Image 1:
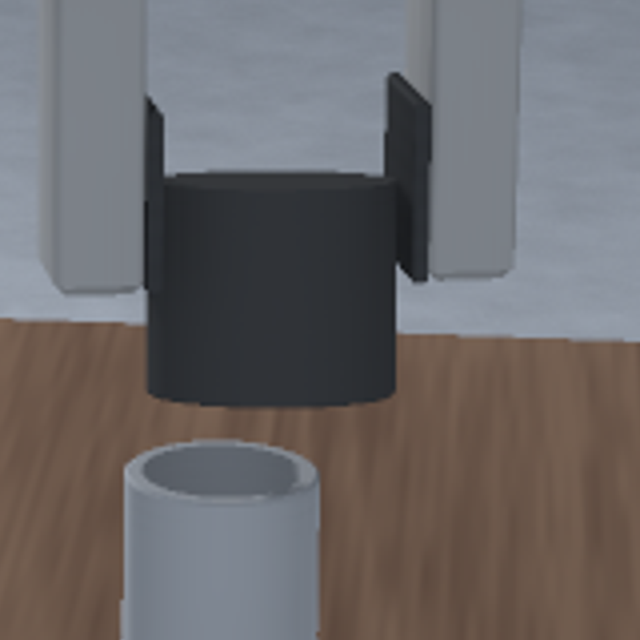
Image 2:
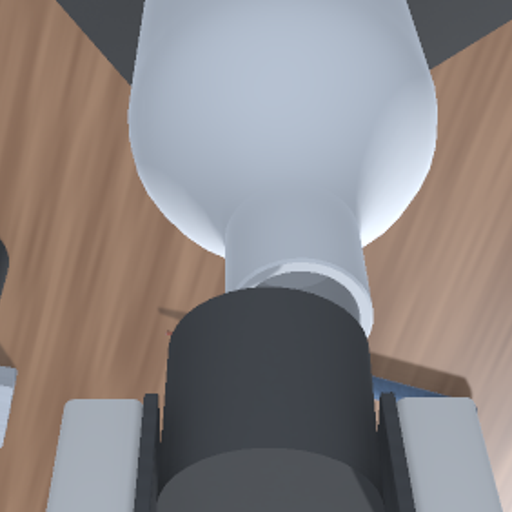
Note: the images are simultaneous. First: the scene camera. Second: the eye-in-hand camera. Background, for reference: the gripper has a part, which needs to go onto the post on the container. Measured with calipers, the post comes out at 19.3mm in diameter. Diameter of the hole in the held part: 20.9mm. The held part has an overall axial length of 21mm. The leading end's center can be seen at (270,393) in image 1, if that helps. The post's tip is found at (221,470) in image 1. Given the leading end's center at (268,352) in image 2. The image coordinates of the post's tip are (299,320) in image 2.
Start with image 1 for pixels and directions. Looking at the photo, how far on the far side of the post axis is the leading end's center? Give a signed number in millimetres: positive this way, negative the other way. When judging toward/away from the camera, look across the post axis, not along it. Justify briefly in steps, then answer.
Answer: Image 1: leading end at (270,393), post at (221,470)
Image 2: leading end at (268,352), post at (299,320)
Let g be the gap along the axis, d the offset away from image 1's camera, and s the offset to the right in image 1
s ≈ 4.7 mm
In image 1 it looks 7.7 mm out along the axis: 0.94 g + 0.33 d = 7.7
In image 2 it looks 3.4 mm out along the axis: 0.65 g + 0.73 d - 0.22 s = 3.4
Solving: g = 8.8 mm, d = -1.8 mm
Answer: -1.8

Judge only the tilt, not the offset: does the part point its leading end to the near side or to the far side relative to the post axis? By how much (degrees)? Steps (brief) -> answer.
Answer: If it were straight, the part would be seen about 72° from end-on
It's seen about 83° from end-on
Its back end leans 83 - 72 = 11° to the far side, so its leading end points to the near side
Answer: Near side, 11 degrees
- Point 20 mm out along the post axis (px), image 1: (224,276)
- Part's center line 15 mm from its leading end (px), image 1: (270,239)
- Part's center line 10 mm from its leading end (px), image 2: (269,425)
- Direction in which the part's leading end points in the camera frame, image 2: [0.02, -0.58, 0.81]
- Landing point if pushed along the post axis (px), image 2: (266,304)
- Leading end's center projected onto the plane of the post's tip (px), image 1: (269,477)

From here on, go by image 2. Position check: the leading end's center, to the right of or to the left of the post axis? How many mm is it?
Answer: Left, 4.1 mm
